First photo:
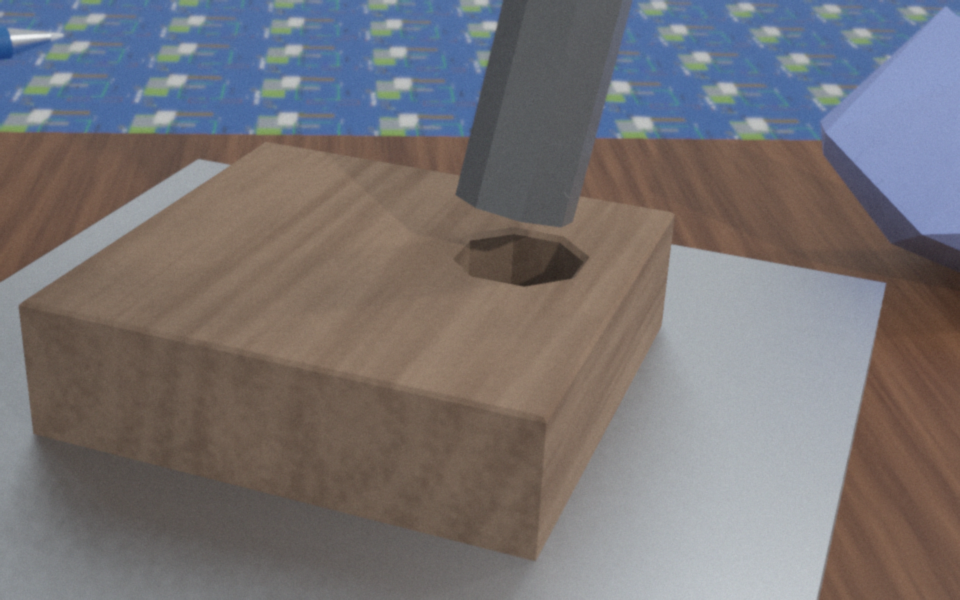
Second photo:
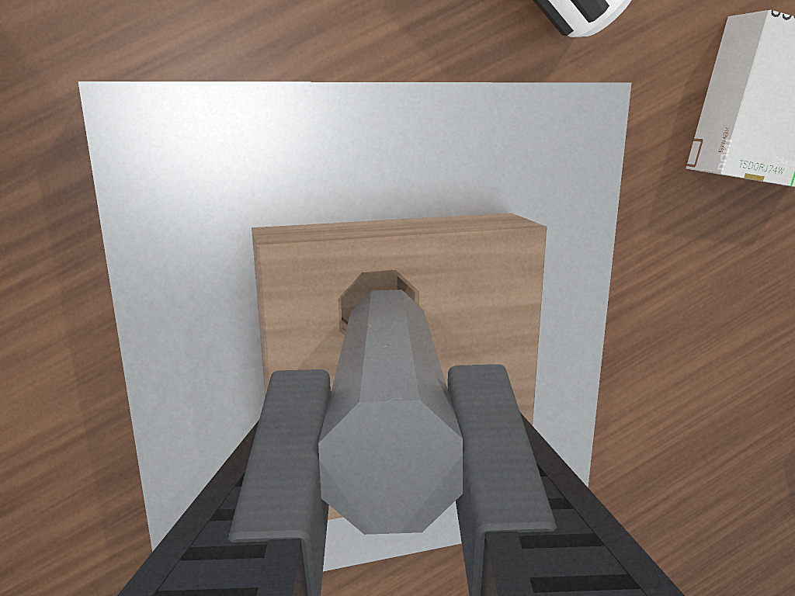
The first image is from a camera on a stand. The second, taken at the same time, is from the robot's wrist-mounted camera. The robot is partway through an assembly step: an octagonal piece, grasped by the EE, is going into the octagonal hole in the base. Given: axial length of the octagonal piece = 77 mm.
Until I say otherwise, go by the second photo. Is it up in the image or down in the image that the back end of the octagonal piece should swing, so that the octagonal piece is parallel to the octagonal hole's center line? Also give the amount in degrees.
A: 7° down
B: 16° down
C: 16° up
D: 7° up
A

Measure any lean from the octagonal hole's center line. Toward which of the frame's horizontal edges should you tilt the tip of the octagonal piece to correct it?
Toward the top edge

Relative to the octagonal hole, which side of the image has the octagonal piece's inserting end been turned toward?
Right

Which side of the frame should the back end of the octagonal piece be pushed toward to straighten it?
Right

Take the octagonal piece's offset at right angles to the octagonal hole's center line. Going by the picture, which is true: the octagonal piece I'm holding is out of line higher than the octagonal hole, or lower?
lower

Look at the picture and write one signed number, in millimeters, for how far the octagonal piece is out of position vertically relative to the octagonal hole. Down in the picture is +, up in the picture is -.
+1 mm
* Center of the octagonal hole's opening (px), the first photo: (518, 255)
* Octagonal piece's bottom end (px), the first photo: (514, 208)
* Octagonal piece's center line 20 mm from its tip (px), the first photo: (546, 85)
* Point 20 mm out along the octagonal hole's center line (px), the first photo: (526, 137)
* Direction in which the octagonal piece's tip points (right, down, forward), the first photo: [-0.24, 0.94, 0.25]
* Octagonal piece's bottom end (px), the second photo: (387, 325)
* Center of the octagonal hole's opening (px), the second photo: (379, 311)
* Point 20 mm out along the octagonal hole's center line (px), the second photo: (401, 338)
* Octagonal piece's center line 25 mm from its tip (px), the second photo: (388, 354)
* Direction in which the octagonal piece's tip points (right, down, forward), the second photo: [-0.02, -0.20, 0.98]
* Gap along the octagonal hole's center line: 8 mm
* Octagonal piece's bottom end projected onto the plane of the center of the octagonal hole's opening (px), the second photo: (379, 315)
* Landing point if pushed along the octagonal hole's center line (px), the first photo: (511, 254)

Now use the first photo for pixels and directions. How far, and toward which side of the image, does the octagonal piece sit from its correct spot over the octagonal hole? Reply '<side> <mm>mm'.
left 1mm

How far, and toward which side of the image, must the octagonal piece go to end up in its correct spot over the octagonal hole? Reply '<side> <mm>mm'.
right 1mm
